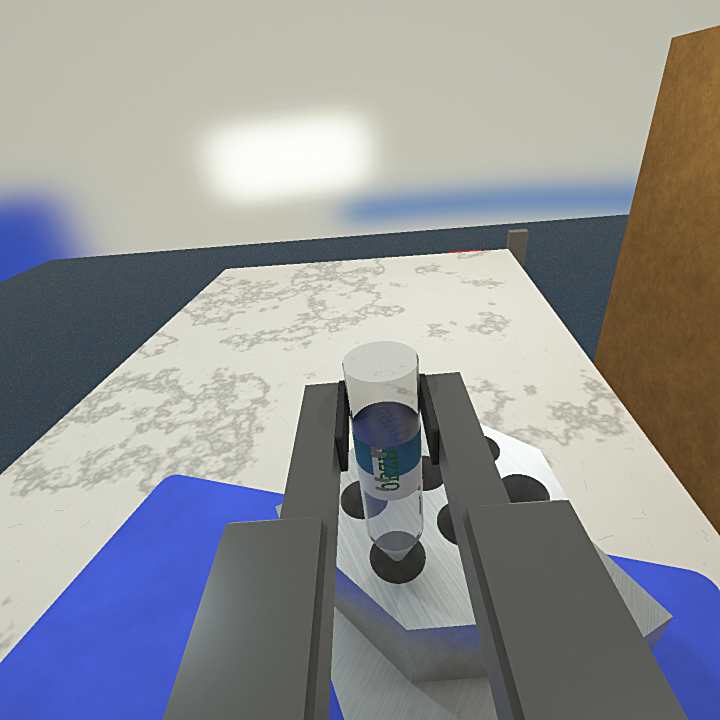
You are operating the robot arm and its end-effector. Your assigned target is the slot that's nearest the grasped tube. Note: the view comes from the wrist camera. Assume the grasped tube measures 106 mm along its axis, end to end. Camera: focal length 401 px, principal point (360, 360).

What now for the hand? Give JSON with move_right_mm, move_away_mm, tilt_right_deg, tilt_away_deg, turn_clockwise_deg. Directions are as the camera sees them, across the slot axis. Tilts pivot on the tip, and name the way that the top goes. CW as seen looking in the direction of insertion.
{"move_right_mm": 0.0, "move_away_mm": -0.4, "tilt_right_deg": 0, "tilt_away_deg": 0, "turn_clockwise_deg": 0}
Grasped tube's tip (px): (397, 554)
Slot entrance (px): (397, 555)
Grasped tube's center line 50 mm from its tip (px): (390, 479)
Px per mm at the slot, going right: 2.2
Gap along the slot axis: 0.1 mm
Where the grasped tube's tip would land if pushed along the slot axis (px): (397, 554)
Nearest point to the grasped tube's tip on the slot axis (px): (397, 555)
